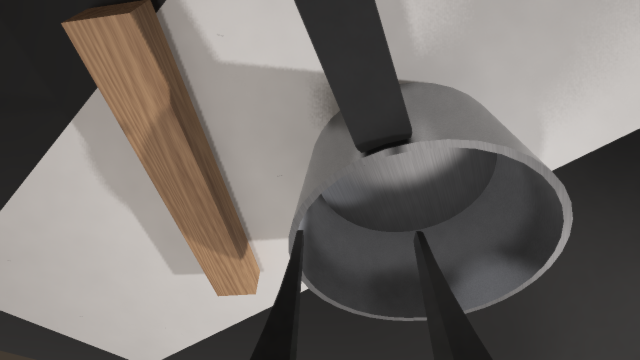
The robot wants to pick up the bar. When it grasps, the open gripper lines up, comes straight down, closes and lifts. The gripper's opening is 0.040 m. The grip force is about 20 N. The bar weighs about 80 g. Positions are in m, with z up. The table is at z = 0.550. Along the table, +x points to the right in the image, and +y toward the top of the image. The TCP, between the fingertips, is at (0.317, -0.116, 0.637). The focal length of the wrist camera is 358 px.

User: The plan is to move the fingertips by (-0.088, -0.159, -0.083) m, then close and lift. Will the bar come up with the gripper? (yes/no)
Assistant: no
